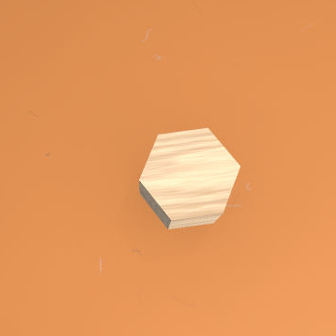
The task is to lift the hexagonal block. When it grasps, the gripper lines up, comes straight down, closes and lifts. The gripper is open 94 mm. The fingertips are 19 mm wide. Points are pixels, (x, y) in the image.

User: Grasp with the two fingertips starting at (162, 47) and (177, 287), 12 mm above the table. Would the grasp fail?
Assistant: No
